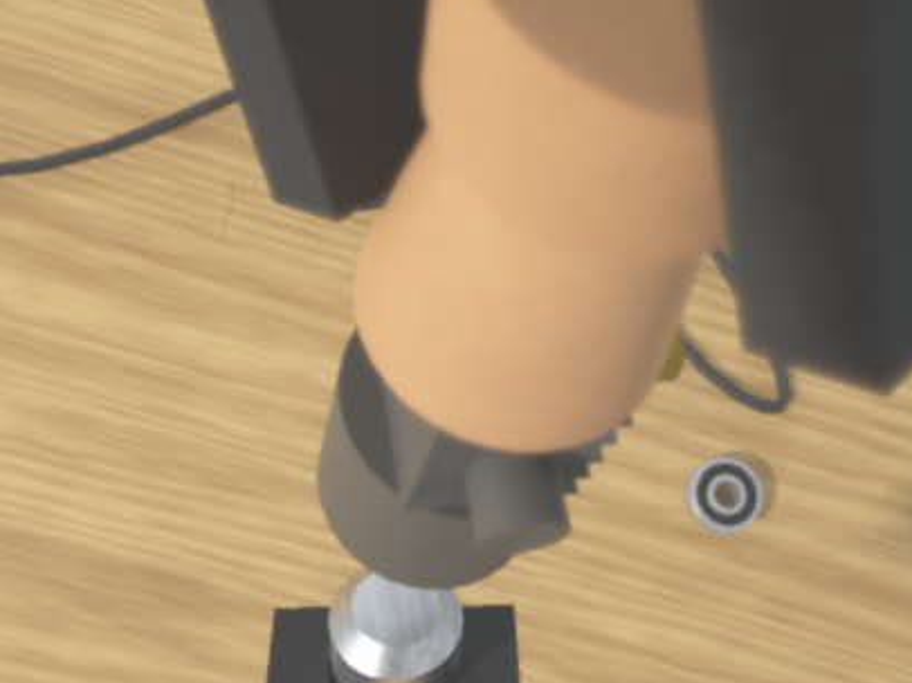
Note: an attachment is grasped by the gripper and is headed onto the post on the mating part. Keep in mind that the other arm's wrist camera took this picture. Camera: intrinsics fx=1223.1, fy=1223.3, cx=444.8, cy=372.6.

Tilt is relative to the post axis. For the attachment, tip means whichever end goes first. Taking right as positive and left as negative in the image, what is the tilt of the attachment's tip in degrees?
-8°

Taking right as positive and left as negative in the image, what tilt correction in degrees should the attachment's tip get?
8°

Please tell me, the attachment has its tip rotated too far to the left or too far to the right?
Too far to the left.

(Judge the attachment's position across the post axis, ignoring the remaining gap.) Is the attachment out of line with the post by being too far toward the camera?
No

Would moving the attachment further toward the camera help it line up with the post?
Yes

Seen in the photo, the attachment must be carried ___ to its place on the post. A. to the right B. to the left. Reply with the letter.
B

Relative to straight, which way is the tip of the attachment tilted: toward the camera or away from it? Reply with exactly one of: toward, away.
away

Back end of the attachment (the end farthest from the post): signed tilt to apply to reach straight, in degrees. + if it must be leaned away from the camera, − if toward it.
15°
